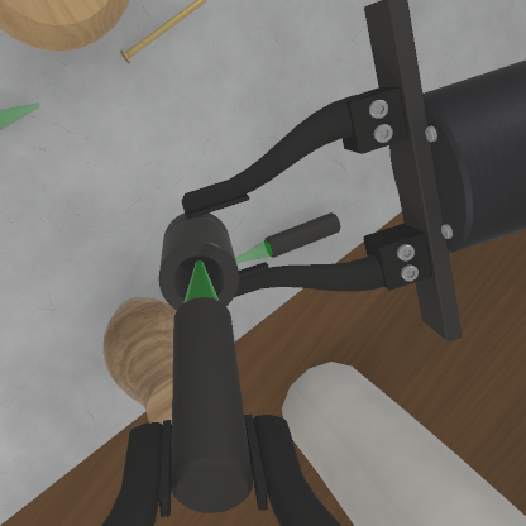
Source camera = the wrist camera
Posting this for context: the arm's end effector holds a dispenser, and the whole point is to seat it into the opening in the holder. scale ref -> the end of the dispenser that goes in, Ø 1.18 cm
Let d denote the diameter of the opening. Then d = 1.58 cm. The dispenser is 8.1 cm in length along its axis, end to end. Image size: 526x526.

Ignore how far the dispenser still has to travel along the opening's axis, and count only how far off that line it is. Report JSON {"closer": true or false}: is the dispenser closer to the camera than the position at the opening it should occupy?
{"closer": true}
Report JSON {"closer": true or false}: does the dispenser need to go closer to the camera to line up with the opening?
{"closer": false}
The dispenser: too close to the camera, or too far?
Too close
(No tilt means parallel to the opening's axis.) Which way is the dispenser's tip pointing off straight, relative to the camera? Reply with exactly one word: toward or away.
toward
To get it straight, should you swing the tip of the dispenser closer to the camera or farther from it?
farther
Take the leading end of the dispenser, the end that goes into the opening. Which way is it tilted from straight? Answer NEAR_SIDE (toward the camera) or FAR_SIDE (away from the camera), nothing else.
NEAR_SIDE
